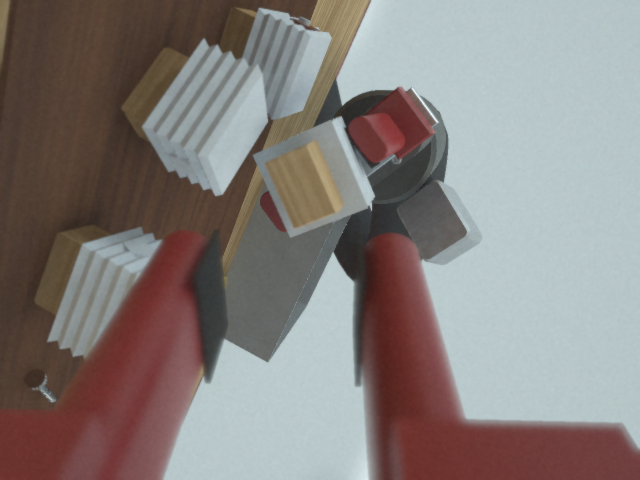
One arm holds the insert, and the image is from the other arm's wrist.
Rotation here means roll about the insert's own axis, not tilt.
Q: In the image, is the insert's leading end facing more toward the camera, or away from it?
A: toward
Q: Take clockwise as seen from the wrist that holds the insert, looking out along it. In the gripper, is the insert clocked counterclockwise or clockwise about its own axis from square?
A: counterclockwise
